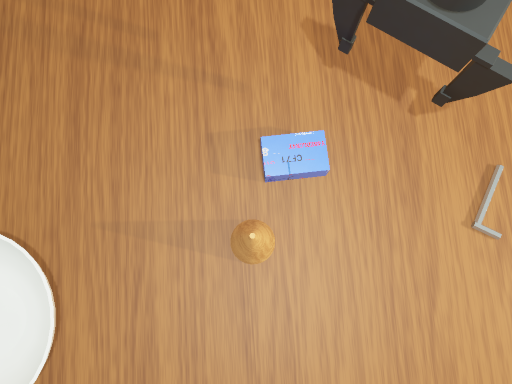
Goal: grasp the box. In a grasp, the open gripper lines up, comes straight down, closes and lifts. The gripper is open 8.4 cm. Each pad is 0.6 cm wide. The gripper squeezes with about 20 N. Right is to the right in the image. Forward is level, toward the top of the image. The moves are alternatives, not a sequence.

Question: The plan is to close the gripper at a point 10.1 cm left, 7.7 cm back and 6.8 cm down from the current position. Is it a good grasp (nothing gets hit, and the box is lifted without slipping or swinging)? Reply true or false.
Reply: false

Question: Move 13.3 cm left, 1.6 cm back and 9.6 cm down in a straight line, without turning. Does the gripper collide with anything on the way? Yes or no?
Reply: Yes

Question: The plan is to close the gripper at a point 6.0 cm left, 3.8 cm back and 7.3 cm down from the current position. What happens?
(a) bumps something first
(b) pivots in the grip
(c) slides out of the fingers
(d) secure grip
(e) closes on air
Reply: c

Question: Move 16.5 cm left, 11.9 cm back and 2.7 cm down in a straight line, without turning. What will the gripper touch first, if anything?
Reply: The cone

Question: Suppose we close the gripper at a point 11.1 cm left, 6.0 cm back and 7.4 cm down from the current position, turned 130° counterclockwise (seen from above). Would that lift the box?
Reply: Yes

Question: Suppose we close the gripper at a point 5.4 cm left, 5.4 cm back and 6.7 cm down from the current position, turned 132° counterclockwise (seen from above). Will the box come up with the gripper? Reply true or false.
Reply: true

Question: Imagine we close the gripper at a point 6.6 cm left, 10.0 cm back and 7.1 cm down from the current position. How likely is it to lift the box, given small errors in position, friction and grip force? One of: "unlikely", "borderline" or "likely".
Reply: unlikely

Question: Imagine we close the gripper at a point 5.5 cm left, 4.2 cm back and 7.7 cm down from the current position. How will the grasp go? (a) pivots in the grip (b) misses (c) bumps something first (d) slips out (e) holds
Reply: d

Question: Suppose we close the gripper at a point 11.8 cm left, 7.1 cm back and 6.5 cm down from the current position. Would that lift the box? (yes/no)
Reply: no

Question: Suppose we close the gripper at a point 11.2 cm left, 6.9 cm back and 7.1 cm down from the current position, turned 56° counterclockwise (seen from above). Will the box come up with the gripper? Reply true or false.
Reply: false
